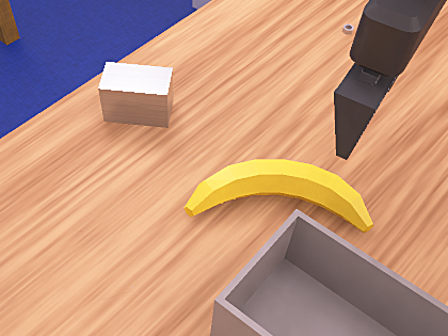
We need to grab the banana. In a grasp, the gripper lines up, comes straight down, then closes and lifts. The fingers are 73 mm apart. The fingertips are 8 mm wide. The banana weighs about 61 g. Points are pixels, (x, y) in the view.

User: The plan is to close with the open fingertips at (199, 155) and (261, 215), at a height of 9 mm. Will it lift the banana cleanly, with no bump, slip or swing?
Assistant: Yes.
